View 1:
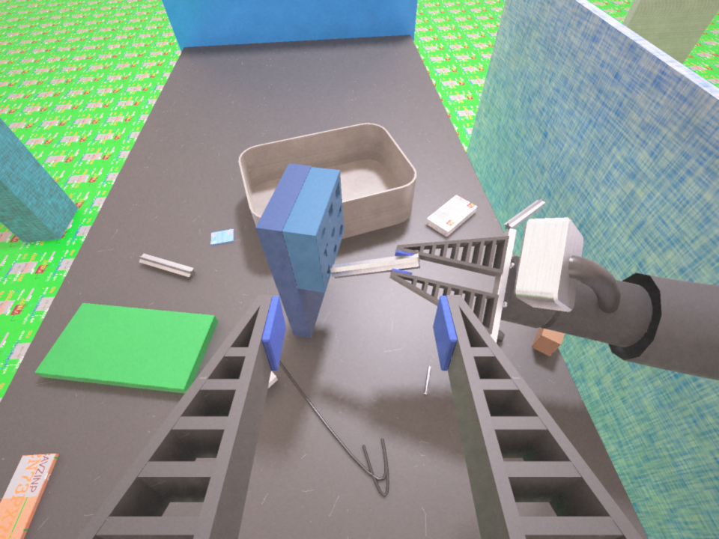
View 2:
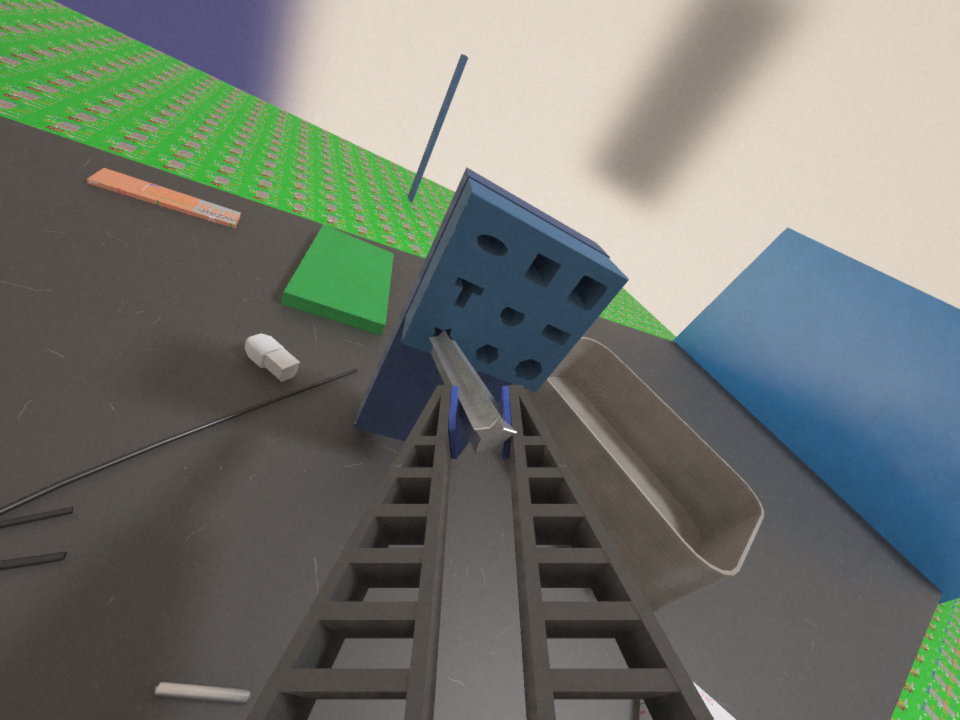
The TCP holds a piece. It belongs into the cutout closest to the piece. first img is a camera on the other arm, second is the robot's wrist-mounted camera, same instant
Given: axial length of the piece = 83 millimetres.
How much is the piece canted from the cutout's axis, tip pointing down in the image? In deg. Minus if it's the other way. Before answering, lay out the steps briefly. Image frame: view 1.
Tip at (332, 272)
50 mm back along its center line: (383, 265)
If it were straight, that would be at (384, 279)
The difference has a component of 13.5 px up in the image
At about 1.09 px/mm, that's 13.5 / 1.09 = 12.4 mm
Its tail end leans asin(12.4 / 50) = 14° that way, so its tip points down in the image
So: 14
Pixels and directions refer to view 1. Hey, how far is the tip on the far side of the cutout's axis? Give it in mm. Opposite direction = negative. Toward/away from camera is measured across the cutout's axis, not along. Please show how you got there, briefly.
View 1: tip at (332, 272), cutout at (328, 270)
View 2: tip at (441, 343), cutout at (442, 336)
Let g be the gap along the axis, d the offset away from view 1's camera, and s the offset downward in view 1
s ≈ 0.6 mm
In view 1 it looks 4.0 mm out along the axis: 0.98 g + 0.22 d = 4.0
In view 2 it looks 3.0 mm out along the axis: 0.56 g + 0.81 d + 0.19 s = 3.0
Solving: g = 3.9 mm, d = 0.9 mm
So: 0.9
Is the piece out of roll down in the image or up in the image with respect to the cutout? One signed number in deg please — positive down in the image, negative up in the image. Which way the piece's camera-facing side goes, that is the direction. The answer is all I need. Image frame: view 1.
28
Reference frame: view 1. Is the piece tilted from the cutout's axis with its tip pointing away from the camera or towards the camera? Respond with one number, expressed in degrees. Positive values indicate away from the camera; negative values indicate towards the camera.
13
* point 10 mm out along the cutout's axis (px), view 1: (338, 272)
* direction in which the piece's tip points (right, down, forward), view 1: [-0.93, 0.12, 0.34]
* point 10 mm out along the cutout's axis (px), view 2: (441, 348)
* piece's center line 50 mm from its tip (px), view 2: (465, 387)
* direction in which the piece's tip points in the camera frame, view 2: [-0.28, -0.37, 0.89]
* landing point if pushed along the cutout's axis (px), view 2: (441, 338)
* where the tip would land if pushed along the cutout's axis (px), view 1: (328, 271)
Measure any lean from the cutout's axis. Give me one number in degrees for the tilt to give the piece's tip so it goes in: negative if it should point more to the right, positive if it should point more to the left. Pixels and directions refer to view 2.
-11°
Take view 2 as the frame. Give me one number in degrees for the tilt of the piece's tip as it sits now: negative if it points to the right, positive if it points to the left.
+11°
